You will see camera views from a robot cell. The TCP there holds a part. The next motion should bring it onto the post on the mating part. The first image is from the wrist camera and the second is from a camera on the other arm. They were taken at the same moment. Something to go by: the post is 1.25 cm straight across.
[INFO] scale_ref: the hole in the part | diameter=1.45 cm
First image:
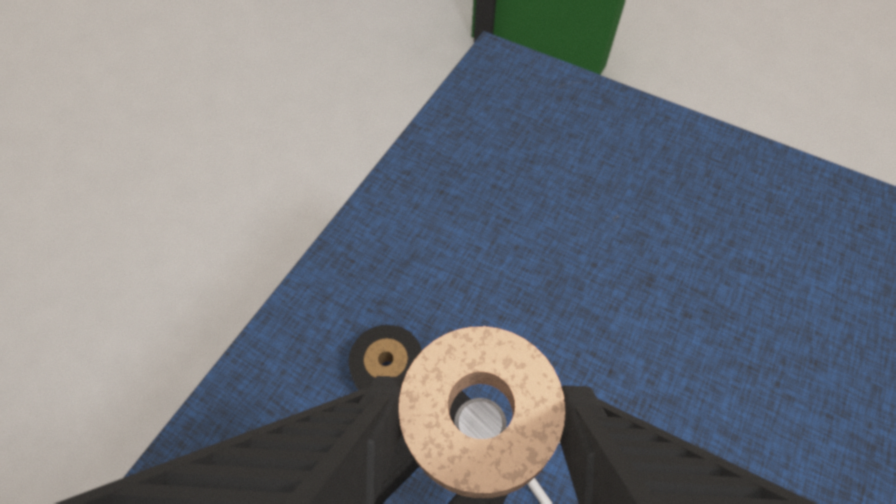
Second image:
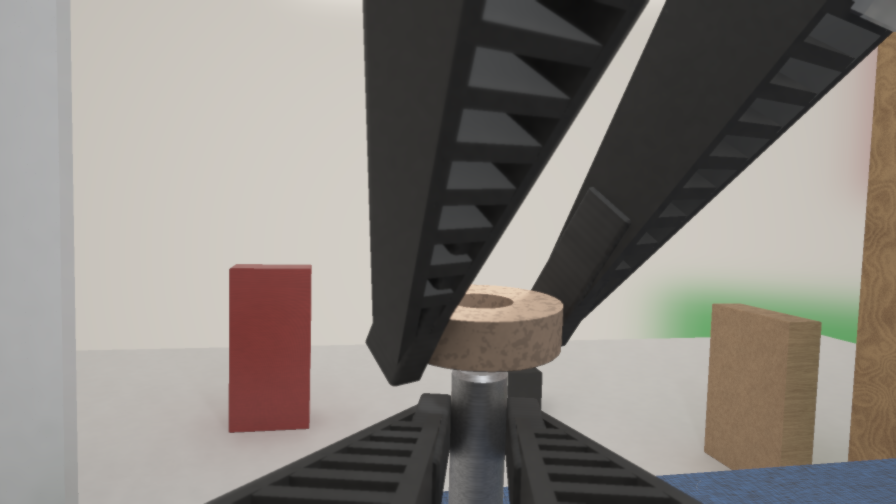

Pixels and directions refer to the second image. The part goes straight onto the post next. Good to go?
Yes. It's lined up and straight, so slide it straight on.

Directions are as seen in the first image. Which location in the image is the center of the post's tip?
(480, 423)

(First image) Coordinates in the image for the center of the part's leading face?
(480, 415)

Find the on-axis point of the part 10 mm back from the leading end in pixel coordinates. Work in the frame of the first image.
(481, 404)

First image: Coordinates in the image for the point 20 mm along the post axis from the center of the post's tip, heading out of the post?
(481, 401)

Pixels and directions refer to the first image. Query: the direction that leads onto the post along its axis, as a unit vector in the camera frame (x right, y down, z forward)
[0.04, 0.47, 0.88]

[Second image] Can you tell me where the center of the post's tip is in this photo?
(480, 367)

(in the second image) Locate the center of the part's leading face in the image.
(478, 345)

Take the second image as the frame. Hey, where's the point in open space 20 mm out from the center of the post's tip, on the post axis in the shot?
(483, 278)

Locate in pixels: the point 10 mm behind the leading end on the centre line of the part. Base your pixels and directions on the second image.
(480, 300)

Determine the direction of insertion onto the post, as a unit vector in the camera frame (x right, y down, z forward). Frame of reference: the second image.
[-0.02, 0.99, 0.14]

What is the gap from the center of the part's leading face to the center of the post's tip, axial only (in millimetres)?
5

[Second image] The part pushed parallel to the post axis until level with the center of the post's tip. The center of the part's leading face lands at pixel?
(478, 366)

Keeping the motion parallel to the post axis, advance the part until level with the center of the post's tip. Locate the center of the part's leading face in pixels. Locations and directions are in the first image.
(480, 420)
